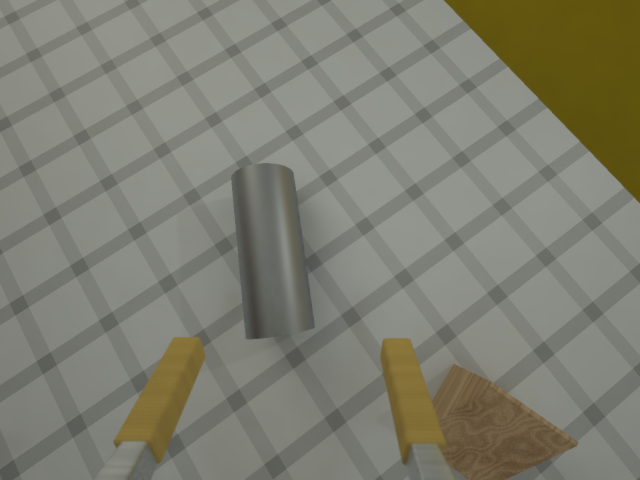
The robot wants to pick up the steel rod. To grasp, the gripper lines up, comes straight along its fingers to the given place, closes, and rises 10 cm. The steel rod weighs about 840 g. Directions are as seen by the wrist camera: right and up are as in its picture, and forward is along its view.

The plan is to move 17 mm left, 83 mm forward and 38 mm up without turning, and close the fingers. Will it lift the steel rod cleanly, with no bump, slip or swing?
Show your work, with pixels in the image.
Open fingertips: (228, 238) and (326, 239)
Their height above the table: 9 mm
Way in: clear.
The fingers overlap it by 42 mm from their tips.
Width at the pads: 39 mm
Once gripped, the pads press on it about 10° from head-on.
Weight: about 840 g
Center of mass: (271, 251)
The pads can hold that.
Answer: Yes.

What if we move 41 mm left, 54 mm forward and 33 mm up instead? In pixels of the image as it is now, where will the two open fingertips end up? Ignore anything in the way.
(167, 248) and (282, 248)

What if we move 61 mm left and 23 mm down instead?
(29, 414) and (206, 415)

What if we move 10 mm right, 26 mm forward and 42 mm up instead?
(250, 229) and (392, 230)

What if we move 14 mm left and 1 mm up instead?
(165, 344) and (342, 345)
